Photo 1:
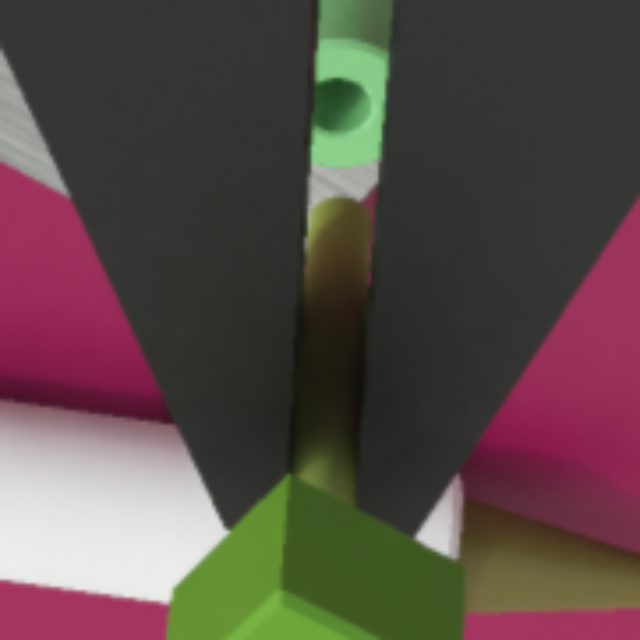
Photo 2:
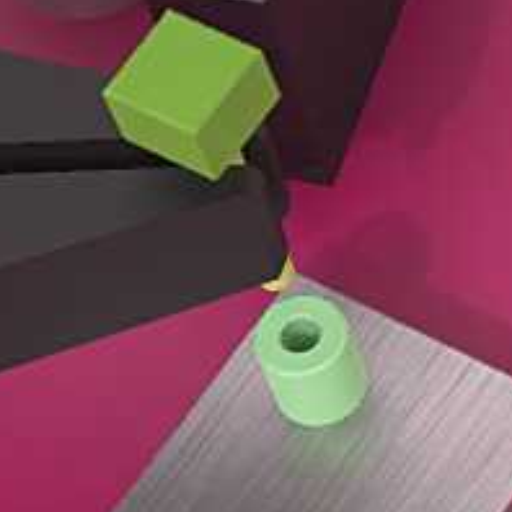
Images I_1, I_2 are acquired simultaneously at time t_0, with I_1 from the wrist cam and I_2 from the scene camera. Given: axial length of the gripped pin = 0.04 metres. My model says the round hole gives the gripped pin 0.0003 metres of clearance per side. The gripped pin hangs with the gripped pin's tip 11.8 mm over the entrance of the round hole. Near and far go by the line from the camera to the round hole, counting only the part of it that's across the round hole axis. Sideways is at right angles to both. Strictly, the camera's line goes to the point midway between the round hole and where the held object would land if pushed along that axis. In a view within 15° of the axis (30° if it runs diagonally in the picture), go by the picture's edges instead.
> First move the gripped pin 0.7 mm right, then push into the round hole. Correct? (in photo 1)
No. That move goes the wrong way. Move the gripped pin 0.7 mm left. Then guide it straight in.
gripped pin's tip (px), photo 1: x=340, y=221
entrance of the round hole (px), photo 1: x=338, y=108
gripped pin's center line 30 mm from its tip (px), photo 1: x=317, y=559
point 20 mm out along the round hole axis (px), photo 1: x=323, y=307
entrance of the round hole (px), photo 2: x=299, y=333
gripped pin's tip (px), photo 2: x=276, y=275
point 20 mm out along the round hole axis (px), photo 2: x=261, y=241
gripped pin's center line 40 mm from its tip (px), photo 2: x=180, y=69
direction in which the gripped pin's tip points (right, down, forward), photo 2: [0.09, 0.49, 0.87]
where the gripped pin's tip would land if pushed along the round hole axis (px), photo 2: x=299, y=328
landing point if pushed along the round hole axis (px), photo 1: x=348, y=107
